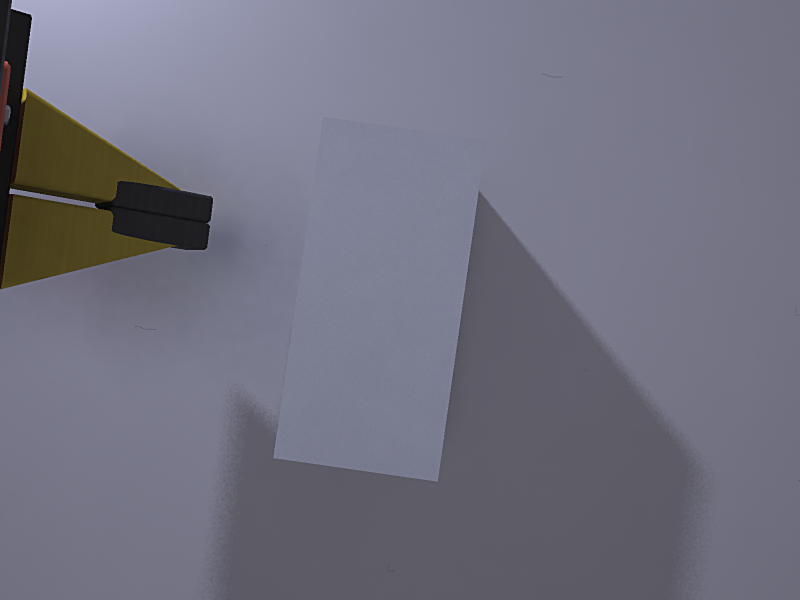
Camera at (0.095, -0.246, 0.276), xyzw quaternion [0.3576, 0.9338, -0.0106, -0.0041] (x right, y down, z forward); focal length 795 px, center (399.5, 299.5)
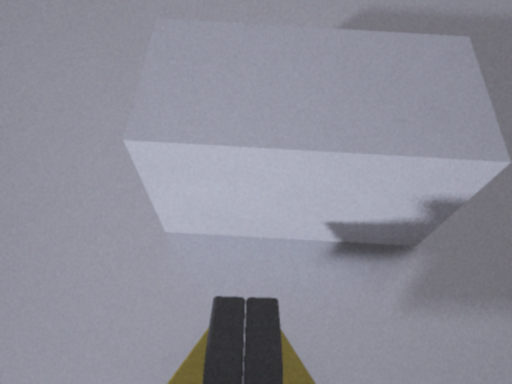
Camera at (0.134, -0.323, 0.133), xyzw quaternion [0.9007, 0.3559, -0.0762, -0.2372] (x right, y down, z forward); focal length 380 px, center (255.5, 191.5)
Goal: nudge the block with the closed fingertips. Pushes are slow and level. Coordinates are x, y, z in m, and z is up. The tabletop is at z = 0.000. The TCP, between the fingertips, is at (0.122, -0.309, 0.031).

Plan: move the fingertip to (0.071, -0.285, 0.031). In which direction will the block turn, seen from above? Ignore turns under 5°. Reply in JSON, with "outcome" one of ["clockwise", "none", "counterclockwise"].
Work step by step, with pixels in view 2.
The push goes from (245, 322) to (183, 153).
In view 2, it goes mostly up.
The center of mass is at (300, 144). Projected to the push's height, it's at (301, 140).
The push's line passes left of the center of mass.
Pushing up, left of the center of mass, turns it clockwise.
Answer: {"outcome": "clockwise"}
